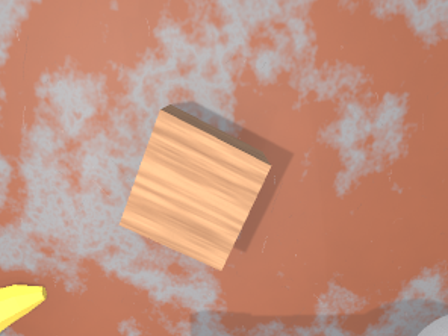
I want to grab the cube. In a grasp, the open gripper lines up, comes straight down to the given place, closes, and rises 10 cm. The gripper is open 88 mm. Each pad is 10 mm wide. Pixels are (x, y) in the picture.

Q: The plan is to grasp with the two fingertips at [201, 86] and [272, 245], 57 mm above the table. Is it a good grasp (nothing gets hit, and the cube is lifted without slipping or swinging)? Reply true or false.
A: false
